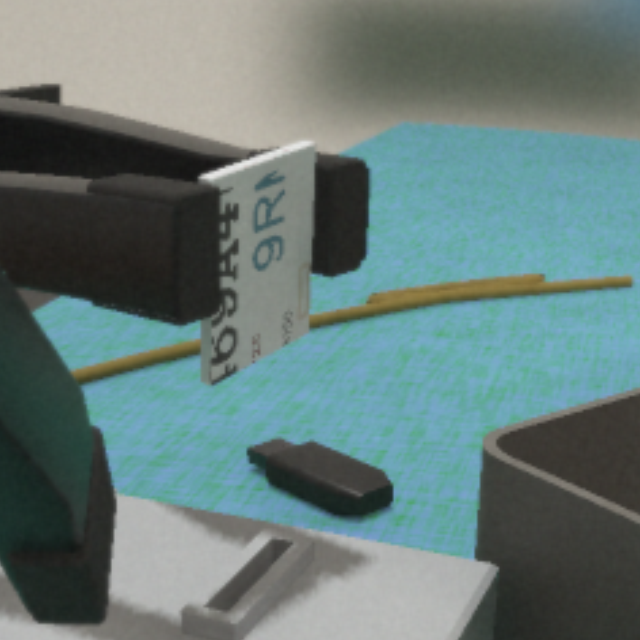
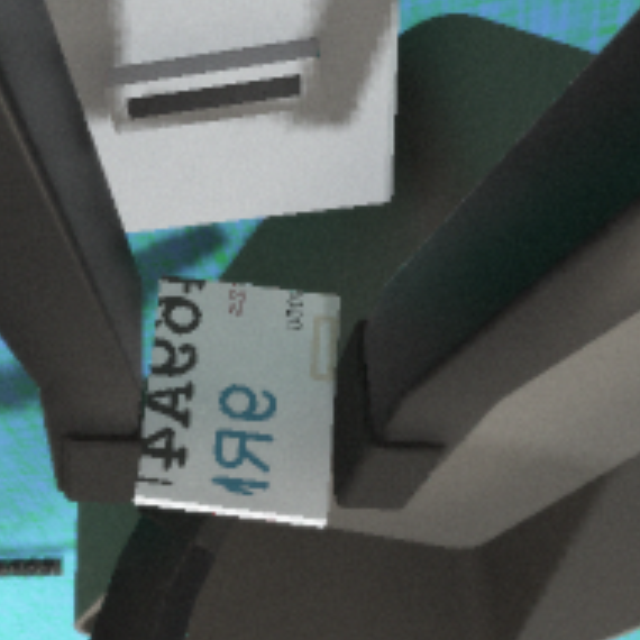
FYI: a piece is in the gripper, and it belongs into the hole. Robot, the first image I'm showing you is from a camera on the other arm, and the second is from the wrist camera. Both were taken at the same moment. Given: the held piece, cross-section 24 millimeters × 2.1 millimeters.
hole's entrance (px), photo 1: (251, 572)
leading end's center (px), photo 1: (257, 357)
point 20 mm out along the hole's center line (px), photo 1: (248, 459)
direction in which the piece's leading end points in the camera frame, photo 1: [-0.02, 0.79, 0.61]
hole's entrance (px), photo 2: (213, 97)
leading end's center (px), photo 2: (249, 288)
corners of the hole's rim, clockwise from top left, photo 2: (124, 99), (300, 74), (302, 95), (129, 119)
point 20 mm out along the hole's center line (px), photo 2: (216, 201)
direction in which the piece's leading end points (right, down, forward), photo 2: [0.13, -0.93, 0.34]
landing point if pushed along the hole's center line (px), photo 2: (239, 93)
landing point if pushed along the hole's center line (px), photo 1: (261, 562)
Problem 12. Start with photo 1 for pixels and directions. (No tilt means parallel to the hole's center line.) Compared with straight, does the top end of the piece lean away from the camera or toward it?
toward
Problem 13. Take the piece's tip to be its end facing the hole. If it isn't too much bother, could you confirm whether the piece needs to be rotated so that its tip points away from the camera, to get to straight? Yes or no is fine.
No
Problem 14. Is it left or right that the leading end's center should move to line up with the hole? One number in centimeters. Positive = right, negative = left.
-0.17
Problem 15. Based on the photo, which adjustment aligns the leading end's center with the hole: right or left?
left
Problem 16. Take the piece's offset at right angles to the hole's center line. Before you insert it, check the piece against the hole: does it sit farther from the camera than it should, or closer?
Farther
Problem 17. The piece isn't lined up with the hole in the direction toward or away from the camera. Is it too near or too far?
Too far
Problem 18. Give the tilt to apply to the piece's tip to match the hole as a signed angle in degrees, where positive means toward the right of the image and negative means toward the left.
+2°
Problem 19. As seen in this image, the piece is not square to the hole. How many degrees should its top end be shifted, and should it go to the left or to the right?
2 degrees, to the left
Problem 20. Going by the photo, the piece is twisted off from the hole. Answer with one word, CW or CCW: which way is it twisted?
CW
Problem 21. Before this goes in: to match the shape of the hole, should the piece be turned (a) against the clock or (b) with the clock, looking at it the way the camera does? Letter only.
a
